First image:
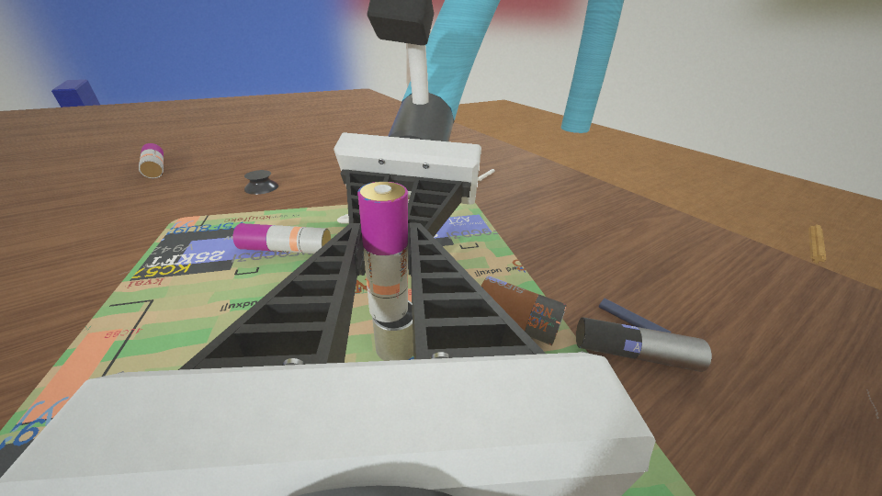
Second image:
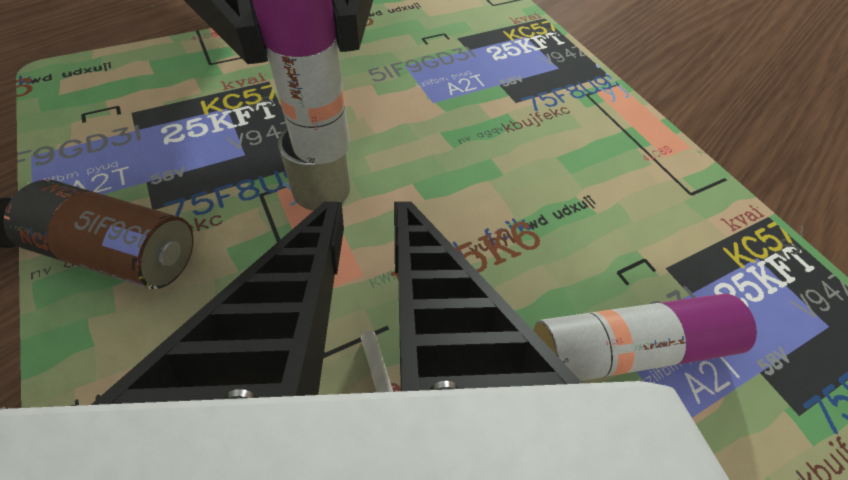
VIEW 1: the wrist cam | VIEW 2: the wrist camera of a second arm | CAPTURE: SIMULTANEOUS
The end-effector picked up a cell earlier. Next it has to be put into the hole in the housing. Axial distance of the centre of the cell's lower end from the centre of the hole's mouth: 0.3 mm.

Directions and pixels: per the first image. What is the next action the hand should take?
Shift the cell 3.1 mm to the right and 3.4 mm toward the viewer. Then slide it straight in.
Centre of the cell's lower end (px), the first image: (388, 308)
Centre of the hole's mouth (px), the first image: (394, 312)
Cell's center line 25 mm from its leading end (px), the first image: (387, 273)
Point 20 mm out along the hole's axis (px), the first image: (393, 284)
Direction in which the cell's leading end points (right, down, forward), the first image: [-0.05, 0.82, 0.57]
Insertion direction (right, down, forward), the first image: [-0.04, 0.82, 0.57]
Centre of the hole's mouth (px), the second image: (311, 140)
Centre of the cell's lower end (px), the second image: (321, 144)
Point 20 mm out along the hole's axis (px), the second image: (302, 96)
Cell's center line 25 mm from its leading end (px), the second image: (310, 88)
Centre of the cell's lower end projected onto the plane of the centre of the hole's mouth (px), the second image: (321, 144)
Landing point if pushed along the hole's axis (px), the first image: (388, 308)
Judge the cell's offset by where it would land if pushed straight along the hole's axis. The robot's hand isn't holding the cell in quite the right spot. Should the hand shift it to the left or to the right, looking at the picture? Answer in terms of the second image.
It should shift it to the left.
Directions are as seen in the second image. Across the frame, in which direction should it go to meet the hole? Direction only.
left
